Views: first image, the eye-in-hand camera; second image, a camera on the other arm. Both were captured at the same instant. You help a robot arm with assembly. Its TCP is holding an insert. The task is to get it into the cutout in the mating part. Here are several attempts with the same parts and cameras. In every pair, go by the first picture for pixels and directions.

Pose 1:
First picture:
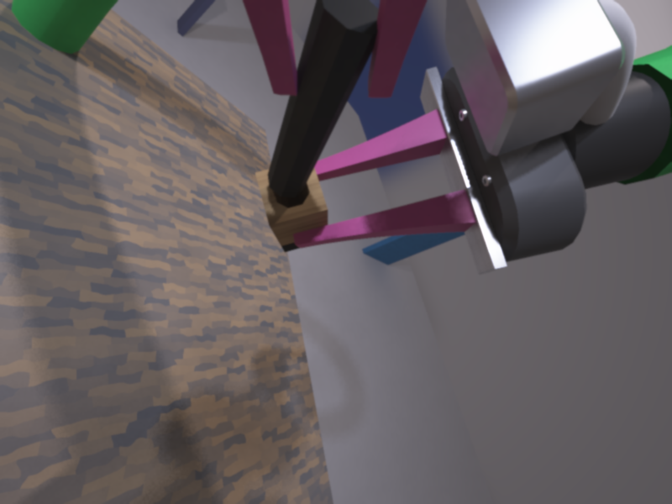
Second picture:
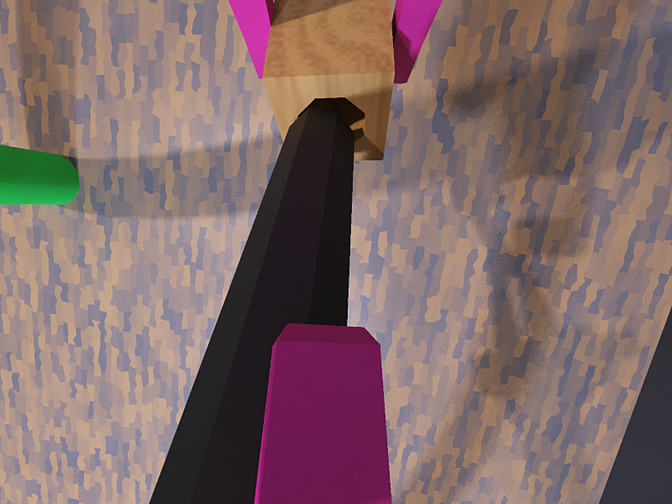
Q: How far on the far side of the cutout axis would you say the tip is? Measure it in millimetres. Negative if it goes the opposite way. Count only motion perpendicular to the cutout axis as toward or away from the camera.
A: 2.7
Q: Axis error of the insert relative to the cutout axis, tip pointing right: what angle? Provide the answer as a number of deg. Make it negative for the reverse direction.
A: -21
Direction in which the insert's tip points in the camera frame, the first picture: [-0.36, 0.35, 0.86]
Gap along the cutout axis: 4.2 mm

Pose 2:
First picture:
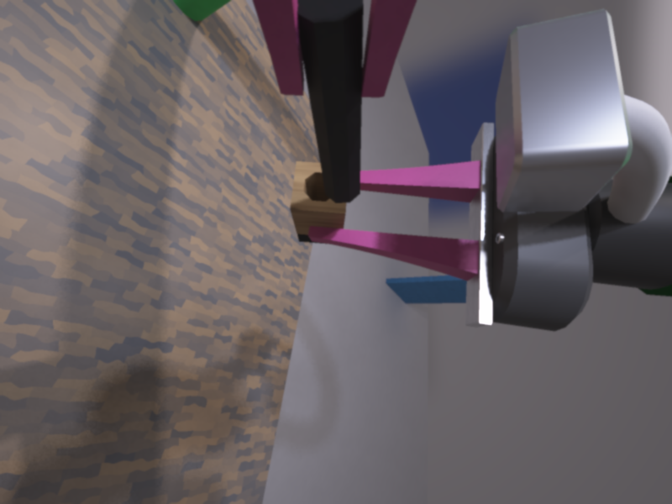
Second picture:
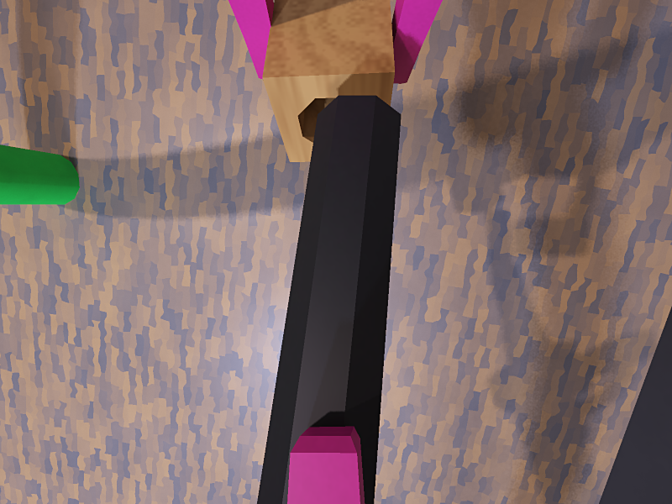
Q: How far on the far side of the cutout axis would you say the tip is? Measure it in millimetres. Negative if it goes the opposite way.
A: -7.1
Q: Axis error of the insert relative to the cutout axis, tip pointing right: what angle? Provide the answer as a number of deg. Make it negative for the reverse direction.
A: 5
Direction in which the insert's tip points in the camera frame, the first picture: [0.06, 0.40, 0.92]
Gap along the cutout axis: 11.3 mm

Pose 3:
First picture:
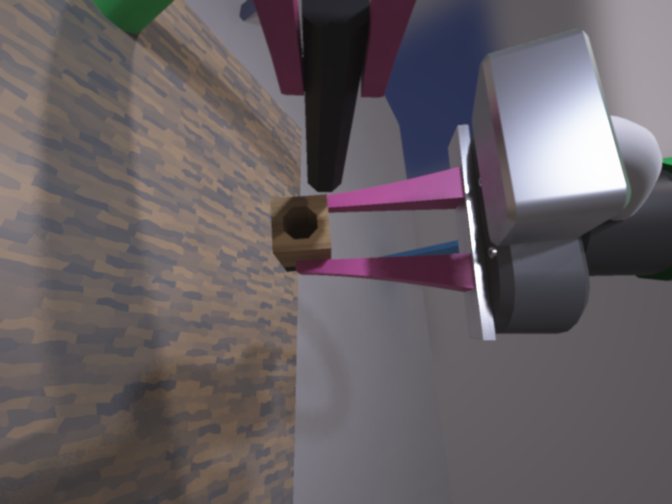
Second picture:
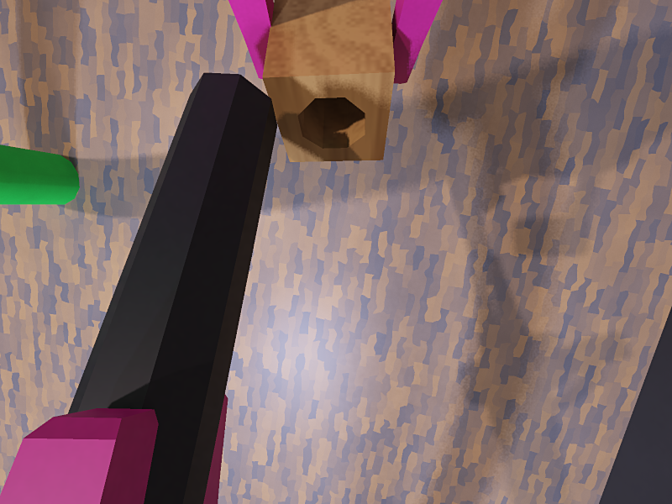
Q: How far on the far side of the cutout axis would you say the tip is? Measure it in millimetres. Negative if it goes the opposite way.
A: 17.8
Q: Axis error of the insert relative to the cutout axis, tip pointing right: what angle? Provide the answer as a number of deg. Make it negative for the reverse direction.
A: -3
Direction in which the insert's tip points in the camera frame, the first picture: [-0.08, 0.29, 0.95]
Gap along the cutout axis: 8.3 mm

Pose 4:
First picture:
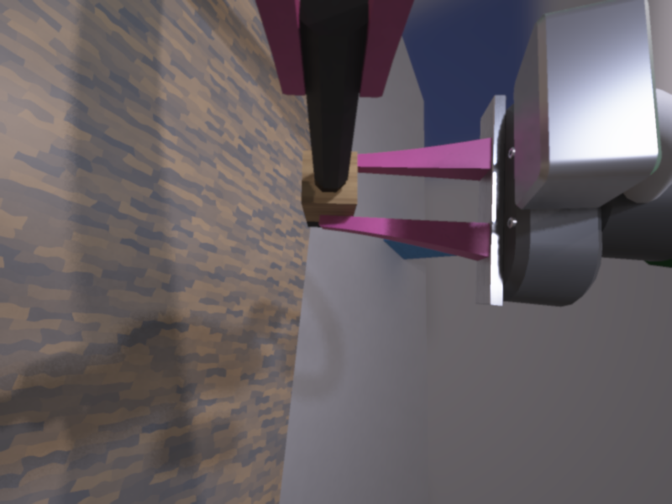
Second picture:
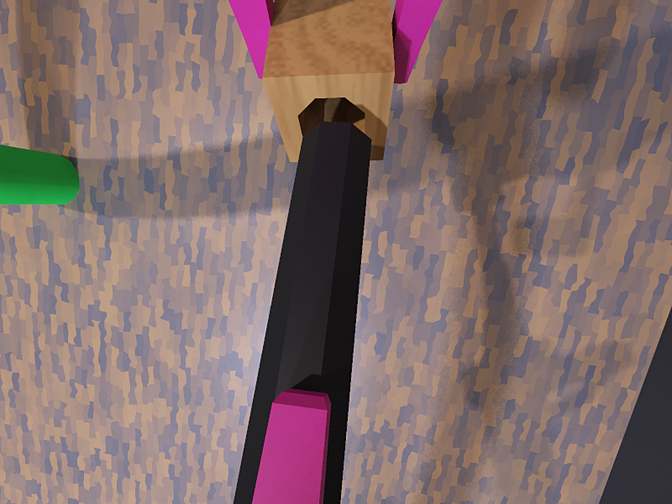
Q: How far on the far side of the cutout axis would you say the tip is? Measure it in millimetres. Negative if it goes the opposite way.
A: -1.5
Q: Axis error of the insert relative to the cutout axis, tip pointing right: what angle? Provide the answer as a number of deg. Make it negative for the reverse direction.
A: 0
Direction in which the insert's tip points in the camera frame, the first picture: [-0.02, 0.25, 0.97]
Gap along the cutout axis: 7.4 mm
